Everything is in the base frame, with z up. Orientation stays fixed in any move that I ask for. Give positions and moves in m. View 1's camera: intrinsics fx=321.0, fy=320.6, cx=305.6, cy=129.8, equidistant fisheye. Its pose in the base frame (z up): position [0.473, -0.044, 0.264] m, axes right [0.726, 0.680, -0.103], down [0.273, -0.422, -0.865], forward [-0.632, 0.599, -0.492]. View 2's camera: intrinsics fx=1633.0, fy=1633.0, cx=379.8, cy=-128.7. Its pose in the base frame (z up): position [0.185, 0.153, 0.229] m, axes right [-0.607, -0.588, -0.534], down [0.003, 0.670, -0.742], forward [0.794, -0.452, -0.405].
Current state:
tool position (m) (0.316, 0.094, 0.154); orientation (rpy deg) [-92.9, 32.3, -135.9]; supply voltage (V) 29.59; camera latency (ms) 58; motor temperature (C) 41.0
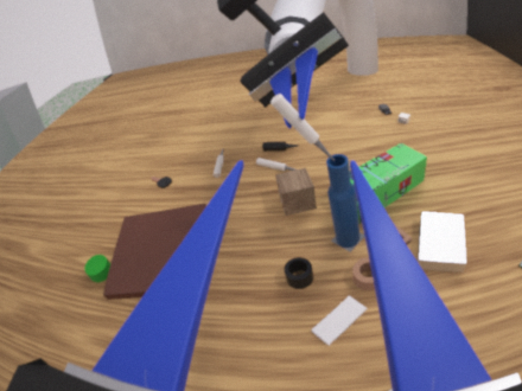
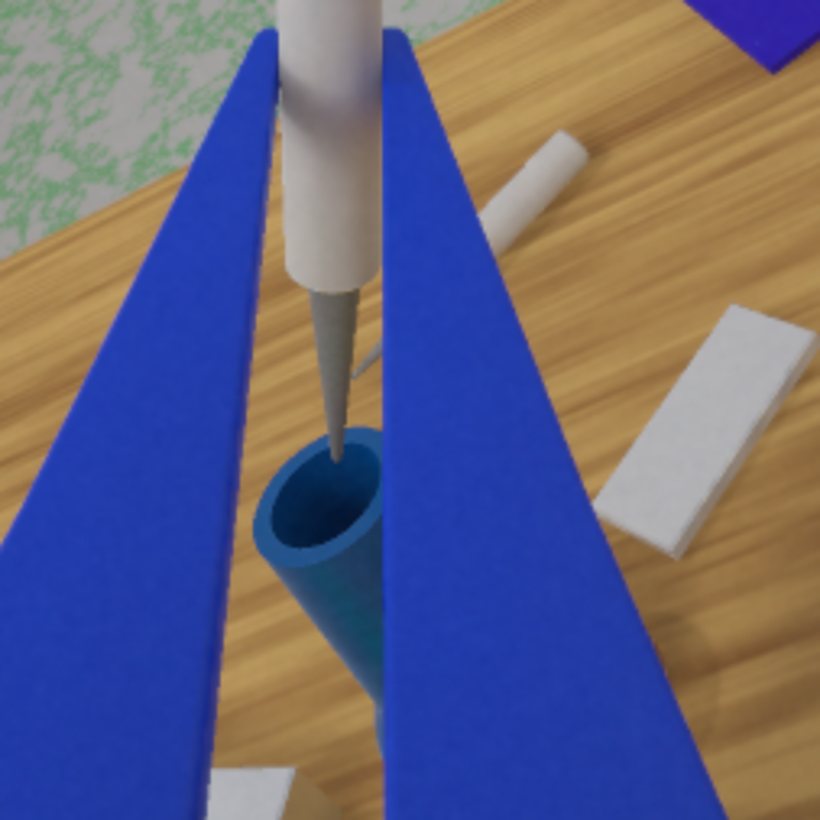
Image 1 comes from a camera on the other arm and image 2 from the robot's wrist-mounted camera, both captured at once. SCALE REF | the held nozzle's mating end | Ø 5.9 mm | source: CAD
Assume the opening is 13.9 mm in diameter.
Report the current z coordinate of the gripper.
0.154 m
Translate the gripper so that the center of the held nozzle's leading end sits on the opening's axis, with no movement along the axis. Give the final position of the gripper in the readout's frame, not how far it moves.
(0.317, 0.097, 0.154)
